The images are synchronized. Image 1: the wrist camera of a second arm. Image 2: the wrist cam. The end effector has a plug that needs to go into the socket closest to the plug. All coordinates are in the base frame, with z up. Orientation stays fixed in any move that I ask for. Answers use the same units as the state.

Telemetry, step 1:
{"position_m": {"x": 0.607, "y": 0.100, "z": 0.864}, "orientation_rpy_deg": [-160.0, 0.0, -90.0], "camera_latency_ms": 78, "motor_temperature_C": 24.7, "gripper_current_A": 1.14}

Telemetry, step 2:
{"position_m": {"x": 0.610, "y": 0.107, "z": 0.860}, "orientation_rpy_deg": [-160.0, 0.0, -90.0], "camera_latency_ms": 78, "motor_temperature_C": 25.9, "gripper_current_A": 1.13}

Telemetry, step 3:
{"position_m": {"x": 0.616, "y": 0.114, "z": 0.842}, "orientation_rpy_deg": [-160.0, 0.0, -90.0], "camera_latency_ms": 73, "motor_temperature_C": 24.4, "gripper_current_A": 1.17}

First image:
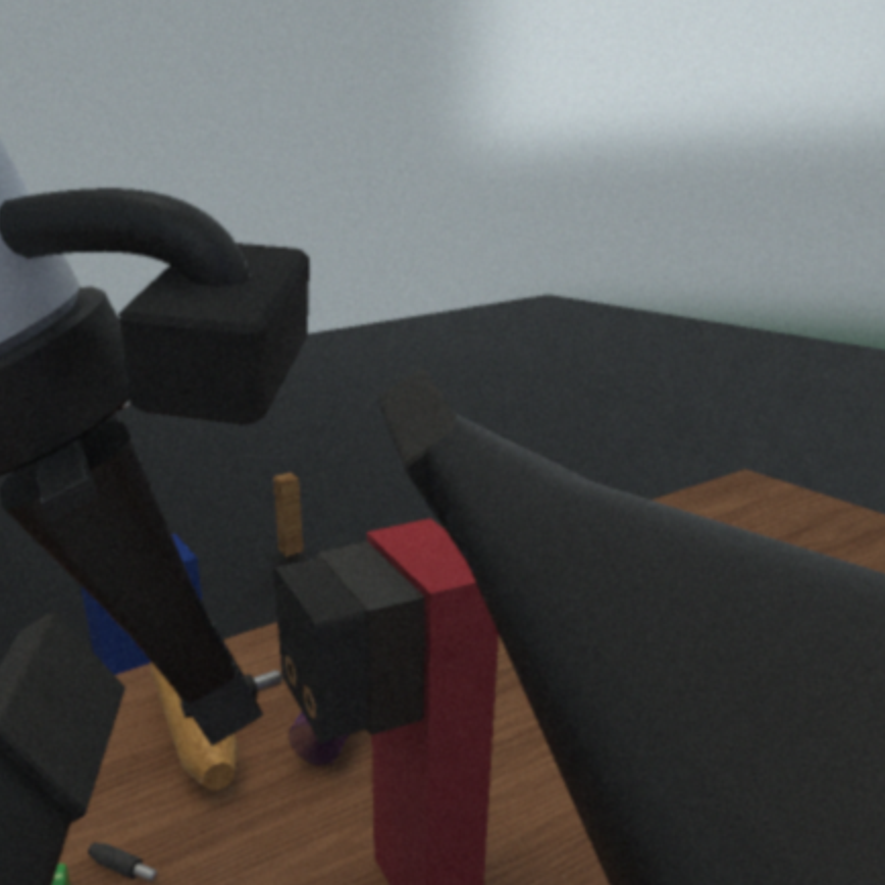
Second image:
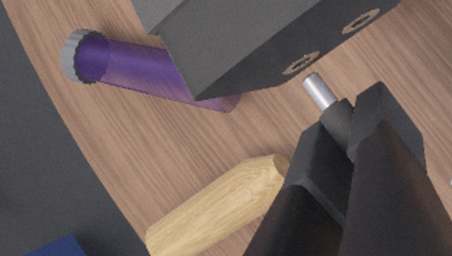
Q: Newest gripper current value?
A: 1.17 A
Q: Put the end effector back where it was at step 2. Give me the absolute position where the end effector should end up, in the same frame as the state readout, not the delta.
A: {"x": 0.610, "y": 0.107, "z": 0.860}
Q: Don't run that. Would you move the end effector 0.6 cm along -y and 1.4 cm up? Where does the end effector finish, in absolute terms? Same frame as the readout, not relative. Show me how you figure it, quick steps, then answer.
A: Now at {"x": 0.616, "y": 0.114, "z": 0.842}
Move by {"x": 0.000, "y": -0.006, "z": 0.014}
x: 0.616 + 0.000 = 0.616
y: 0.114 - 0.006 = 0.108
z: 0.842 + 0.014 = 0.856
Answer: {"x": 0.616, "y": 0.108, "z": 0.856}
